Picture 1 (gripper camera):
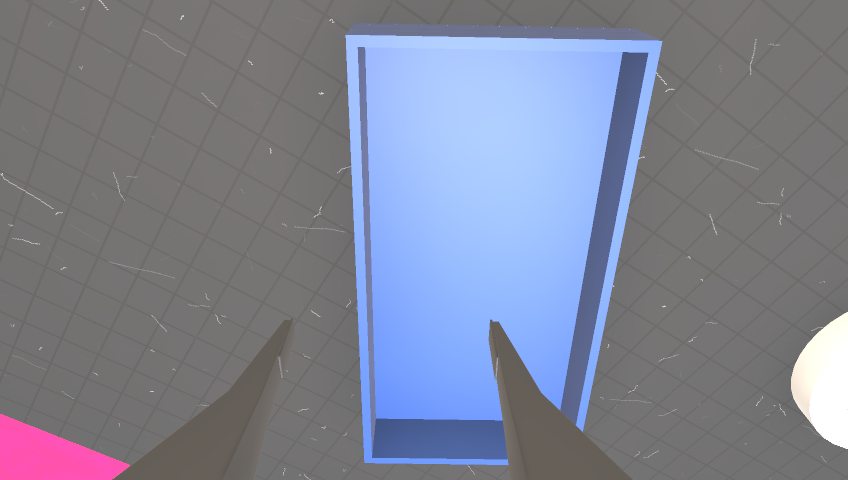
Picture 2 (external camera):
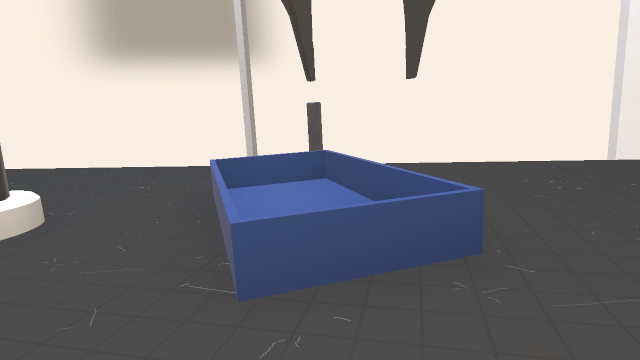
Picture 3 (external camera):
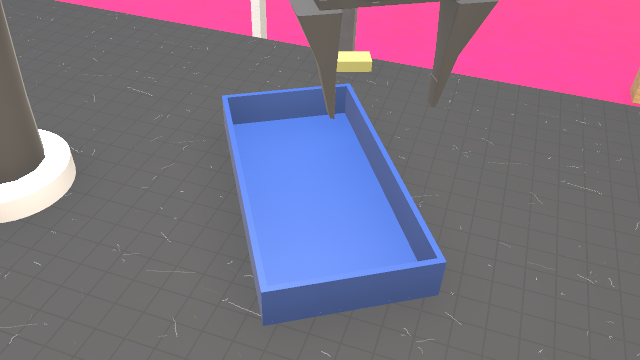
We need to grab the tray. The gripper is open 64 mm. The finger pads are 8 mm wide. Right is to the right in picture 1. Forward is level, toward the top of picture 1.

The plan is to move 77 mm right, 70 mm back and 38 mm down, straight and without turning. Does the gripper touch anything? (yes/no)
no

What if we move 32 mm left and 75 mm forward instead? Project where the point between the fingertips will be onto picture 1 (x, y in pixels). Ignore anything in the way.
(265, 100)

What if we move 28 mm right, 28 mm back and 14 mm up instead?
(476, 423)
